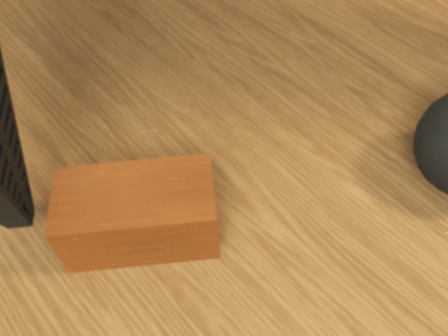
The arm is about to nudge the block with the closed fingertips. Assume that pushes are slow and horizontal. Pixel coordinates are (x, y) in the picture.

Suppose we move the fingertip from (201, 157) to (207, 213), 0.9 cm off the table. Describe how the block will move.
It slides, and turns clockwise by about 30° (seen from above).
